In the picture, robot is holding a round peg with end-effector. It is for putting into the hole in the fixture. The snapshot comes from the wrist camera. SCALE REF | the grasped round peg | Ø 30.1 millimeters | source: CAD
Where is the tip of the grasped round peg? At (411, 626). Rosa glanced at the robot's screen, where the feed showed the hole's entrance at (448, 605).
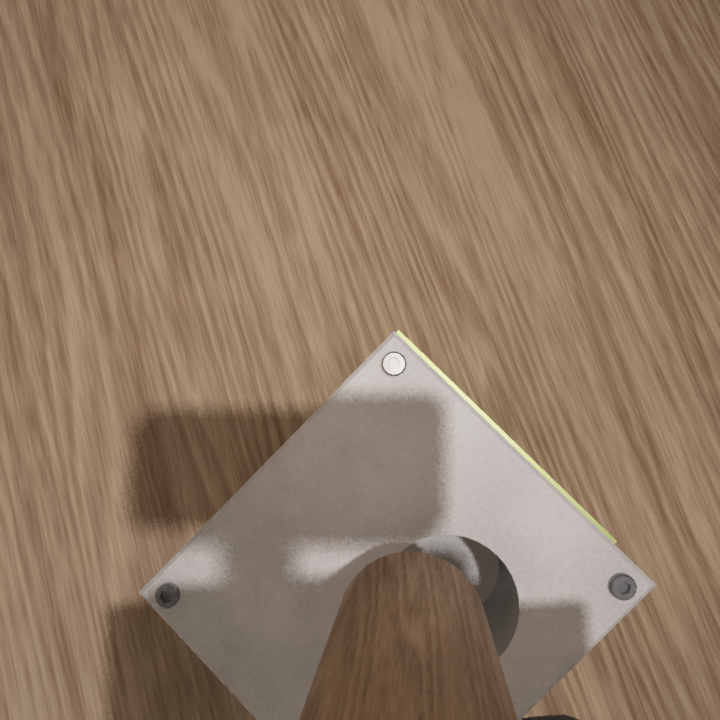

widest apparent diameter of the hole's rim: 144 px
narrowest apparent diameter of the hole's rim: 138 px
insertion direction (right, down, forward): [0.09, 0.05, 1.00]
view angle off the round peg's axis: 20°
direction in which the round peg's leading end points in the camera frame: [0.09, 0.05, 1.00]
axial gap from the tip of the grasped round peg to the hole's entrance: 1.5 cm
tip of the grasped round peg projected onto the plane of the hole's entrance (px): (412, 601)
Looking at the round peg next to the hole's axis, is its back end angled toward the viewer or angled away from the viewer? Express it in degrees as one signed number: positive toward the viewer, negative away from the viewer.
0
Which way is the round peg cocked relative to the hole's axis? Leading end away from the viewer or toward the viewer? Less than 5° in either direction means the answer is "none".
none
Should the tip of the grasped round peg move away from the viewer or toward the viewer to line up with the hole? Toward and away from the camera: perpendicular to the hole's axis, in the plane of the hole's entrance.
away
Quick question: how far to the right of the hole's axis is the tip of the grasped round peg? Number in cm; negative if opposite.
-0.8
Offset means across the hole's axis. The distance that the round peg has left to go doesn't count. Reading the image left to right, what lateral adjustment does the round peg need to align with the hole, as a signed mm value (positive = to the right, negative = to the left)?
+8 mm
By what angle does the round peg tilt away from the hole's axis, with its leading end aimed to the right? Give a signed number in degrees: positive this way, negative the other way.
0
